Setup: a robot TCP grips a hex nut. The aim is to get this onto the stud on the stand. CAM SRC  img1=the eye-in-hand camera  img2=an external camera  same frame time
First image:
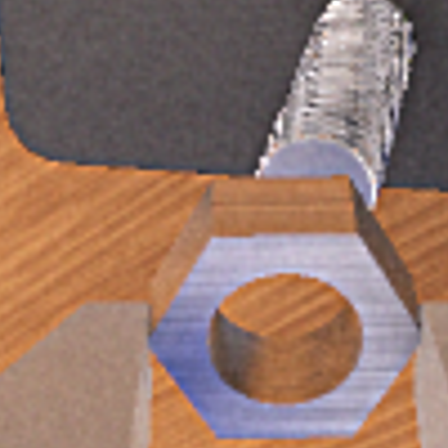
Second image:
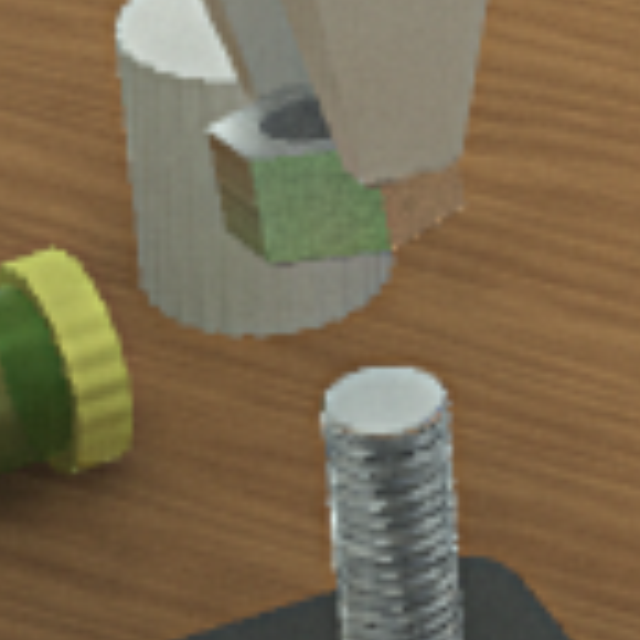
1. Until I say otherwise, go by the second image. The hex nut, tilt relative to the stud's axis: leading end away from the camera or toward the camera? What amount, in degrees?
toward, 10°

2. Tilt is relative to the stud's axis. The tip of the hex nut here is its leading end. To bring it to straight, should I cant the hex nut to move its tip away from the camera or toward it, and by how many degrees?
Tip away from the camera, 10°

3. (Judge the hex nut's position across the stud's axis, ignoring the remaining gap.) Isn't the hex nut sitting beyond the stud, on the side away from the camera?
No

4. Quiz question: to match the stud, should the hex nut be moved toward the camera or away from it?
Away from it

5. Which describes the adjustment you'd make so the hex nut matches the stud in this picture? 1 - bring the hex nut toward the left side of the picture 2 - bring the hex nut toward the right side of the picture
2

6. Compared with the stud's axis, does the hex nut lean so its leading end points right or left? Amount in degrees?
right, 5°

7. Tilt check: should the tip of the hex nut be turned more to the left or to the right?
left

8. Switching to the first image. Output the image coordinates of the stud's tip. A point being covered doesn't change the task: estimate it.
(316, 190)

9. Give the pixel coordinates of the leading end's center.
(281, 275)

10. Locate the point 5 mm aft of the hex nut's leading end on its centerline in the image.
(283, 313)

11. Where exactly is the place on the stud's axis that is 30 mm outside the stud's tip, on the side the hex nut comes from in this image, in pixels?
(245, 411)

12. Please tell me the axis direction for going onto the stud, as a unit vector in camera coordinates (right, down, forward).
[0.20, -0.54, 0.82]

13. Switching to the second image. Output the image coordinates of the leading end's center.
(346, 221)

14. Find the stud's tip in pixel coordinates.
(384, 397)

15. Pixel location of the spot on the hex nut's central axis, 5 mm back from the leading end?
(335, 159)

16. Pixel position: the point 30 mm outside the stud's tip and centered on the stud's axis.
(360, 58)

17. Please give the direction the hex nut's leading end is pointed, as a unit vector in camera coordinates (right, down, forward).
[0.11, 0.93, 0.35]

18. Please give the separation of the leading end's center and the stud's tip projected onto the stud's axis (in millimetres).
16.6 mm

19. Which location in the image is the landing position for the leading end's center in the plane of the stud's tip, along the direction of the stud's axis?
(359, 404)

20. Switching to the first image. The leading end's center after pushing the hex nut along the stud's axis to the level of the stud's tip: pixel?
(316, 167)

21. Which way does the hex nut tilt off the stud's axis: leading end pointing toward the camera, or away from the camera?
away

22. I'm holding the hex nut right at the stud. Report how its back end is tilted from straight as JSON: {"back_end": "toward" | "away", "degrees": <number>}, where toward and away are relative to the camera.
{"back_end": "toward", "degrees": 4}

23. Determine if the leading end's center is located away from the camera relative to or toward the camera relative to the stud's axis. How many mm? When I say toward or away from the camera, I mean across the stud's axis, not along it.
toward, 2.0 mm

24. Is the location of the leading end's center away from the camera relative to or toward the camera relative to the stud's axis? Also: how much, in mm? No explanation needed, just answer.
toward, 2.0 mm
